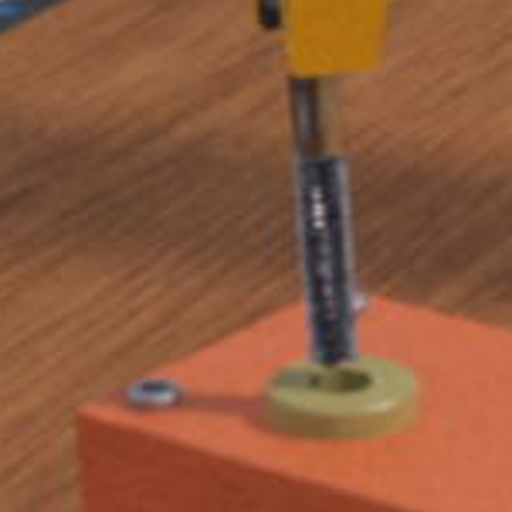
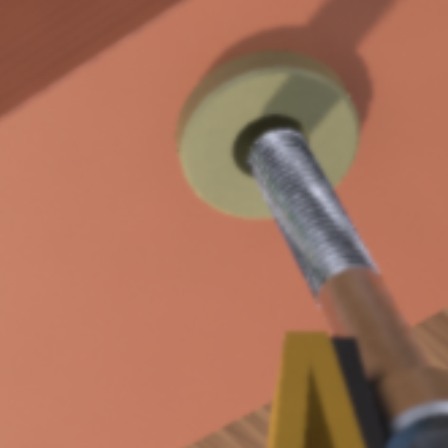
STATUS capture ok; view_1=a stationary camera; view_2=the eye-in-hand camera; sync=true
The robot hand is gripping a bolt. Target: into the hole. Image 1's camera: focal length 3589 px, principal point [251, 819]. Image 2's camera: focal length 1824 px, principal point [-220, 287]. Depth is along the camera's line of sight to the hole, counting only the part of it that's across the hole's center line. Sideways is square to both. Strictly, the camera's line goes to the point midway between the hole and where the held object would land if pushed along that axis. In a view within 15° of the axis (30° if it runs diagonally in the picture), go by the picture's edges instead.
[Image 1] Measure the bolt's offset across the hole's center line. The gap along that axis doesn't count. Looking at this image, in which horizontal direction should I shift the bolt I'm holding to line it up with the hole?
To the right.
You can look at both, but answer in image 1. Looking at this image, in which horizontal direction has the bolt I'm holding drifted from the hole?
To the left.
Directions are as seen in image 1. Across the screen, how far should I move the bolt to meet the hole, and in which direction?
0.7 mm to the right
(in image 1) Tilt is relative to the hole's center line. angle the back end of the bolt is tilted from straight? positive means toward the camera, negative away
-3.5°
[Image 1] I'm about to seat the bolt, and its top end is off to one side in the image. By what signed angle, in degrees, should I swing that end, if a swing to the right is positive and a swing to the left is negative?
2.1°
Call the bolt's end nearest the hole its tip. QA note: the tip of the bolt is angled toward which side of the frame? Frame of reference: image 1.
Right
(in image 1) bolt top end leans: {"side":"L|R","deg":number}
{"side":"L","deg":2.1}
